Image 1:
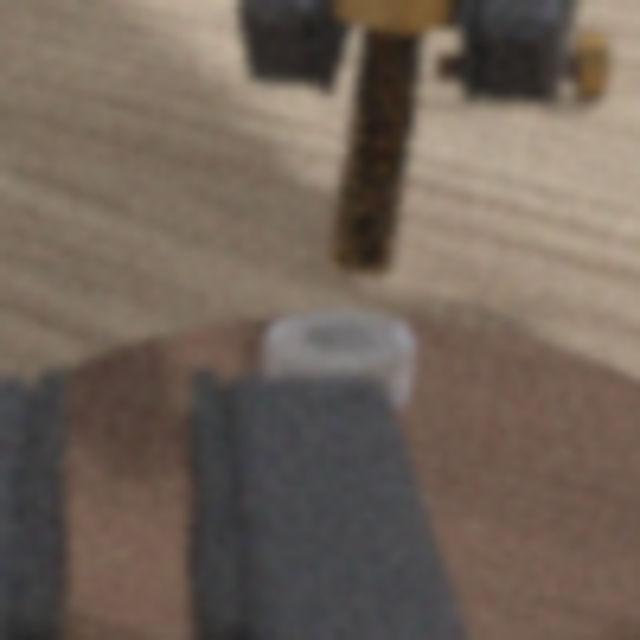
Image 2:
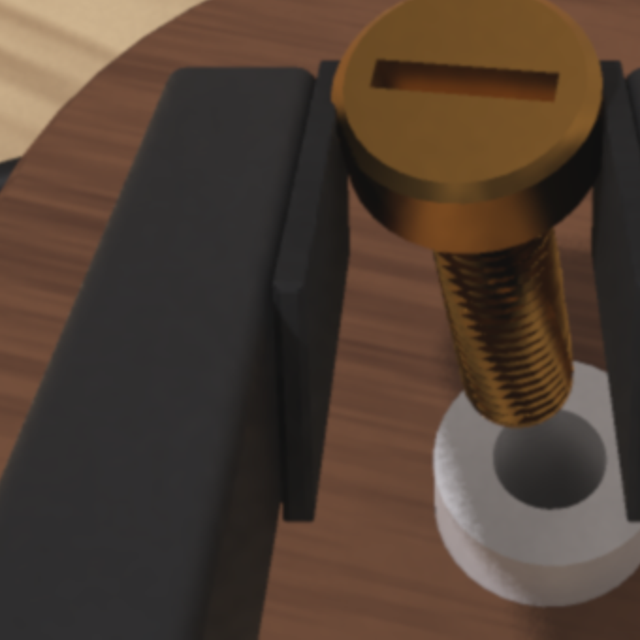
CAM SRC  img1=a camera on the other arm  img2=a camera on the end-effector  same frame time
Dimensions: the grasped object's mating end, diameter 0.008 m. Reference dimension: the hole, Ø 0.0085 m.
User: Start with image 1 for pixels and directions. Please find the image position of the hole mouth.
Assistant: (339,337)

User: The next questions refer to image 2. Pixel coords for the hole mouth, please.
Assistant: (549,457)

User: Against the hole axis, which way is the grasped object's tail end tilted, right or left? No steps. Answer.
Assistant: left

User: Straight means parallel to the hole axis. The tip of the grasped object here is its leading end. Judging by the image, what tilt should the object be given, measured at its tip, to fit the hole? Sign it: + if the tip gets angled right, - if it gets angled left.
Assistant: -5.8°

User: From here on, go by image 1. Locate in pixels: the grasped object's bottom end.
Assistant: (359,265)

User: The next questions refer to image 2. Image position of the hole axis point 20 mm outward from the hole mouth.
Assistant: (559,307)

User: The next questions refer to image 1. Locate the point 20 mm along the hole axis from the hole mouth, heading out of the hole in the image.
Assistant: (342,178)

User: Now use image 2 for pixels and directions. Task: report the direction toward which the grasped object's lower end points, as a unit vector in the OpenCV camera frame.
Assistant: [0.11, 0.60, 0.80]

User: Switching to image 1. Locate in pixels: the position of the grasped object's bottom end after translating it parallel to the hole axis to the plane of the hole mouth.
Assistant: (358,342)

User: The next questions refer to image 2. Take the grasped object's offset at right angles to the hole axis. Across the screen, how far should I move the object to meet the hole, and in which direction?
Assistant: 2.5 mm to the right

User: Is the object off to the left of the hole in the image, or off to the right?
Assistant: It's off to the left.

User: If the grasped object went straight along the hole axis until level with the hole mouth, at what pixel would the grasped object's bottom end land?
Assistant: (516,448)

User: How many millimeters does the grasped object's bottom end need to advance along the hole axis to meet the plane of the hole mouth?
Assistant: 9.8 mm

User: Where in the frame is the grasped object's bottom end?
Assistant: (519,379)

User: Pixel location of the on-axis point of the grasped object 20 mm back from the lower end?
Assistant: (491,229)

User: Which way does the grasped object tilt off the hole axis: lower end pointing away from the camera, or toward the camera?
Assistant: away

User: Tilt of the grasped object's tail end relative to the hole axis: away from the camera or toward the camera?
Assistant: toward

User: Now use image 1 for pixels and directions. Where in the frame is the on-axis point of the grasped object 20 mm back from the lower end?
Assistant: (384,99)

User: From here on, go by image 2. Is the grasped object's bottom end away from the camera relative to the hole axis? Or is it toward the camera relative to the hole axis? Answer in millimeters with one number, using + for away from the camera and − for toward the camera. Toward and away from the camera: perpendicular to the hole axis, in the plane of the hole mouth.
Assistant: 0.6

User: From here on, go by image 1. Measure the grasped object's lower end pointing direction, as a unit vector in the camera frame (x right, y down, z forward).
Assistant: [-0.09, 0.91, 0.39]

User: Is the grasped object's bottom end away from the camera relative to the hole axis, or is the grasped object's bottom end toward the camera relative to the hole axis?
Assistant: toward

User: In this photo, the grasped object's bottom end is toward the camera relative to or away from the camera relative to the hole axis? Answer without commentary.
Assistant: toward
